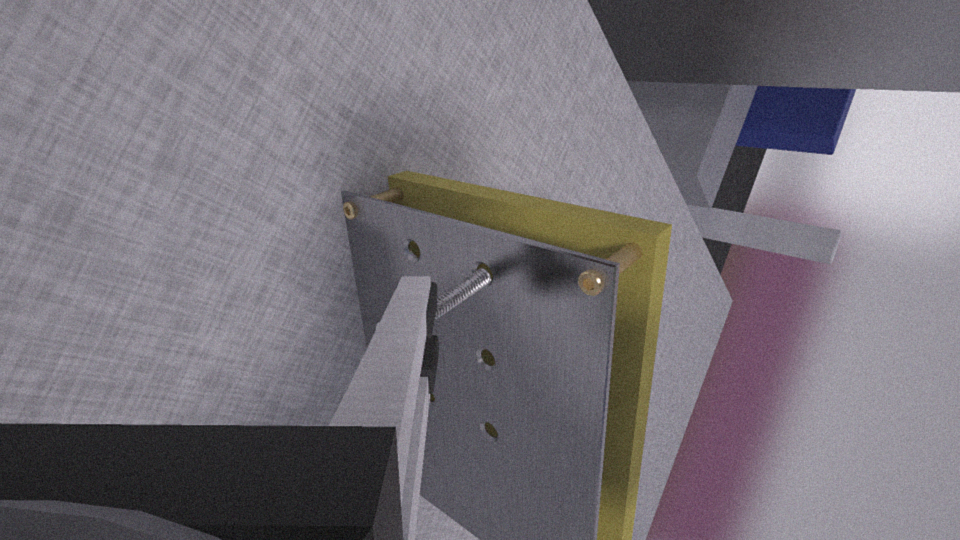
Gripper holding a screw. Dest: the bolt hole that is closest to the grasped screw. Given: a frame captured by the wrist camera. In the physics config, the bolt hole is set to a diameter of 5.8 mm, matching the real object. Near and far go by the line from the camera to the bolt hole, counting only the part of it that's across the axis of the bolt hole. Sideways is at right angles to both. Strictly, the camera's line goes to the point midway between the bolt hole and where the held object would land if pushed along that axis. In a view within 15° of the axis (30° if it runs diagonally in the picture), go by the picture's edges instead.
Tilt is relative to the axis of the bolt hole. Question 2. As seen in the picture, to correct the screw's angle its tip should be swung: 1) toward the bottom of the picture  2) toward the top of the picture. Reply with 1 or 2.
1

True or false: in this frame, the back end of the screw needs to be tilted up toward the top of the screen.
True

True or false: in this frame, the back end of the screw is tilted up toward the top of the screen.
False

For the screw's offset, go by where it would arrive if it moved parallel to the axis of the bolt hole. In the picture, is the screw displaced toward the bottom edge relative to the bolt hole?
Yes

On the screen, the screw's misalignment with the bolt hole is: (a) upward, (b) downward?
(b) downward

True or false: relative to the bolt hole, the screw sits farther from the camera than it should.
False

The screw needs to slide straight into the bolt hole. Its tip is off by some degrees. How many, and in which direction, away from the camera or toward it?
4.0 degrees, toward the camera.

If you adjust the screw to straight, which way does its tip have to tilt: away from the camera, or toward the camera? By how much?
Away from the camera, 4.0 degrees
